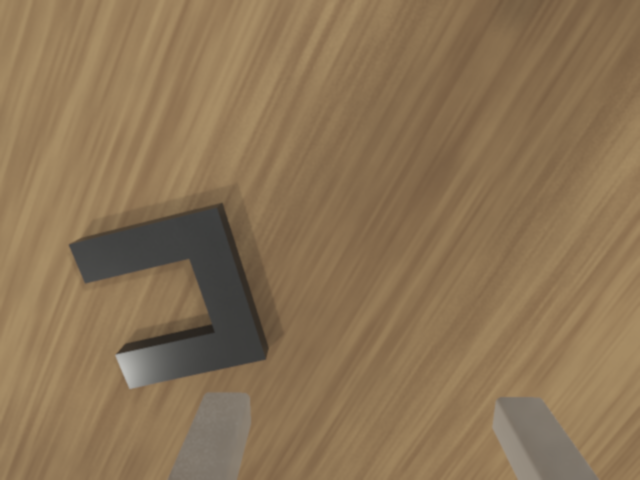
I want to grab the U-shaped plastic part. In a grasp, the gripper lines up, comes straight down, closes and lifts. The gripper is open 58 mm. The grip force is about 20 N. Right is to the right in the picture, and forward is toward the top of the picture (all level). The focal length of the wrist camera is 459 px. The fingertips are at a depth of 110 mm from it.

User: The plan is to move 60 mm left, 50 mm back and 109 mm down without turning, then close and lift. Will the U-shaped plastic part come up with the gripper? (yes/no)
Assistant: no

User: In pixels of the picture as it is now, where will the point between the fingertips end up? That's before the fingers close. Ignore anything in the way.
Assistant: (229, 355)

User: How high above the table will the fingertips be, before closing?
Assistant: 7 mm

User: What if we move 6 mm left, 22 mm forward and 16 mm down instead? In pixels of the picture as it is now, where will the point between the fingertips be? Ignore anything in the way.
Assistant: (346, 297)

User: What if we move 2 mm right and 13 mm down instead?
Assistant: (374, 379)
